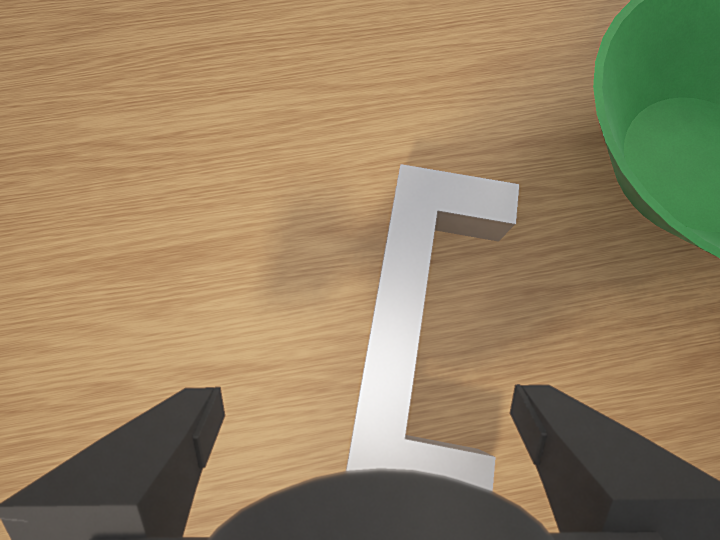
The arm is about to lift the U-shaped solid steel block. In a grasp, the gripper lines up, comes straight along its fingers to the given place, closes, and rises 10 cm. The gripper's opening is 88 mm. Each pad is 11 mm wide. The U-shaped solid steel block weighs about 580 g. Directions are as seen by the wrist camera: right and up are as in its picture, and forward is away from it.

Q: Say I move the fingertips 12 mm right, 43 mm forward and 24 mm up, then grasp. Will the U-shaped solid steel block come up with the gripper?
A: Yes.

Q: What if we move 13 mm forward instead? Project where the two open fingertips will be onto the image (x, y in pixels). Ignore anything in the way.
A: (236, 388) and (497, 386)

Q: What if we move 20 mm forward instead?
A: (241, 383) and (491, 381)
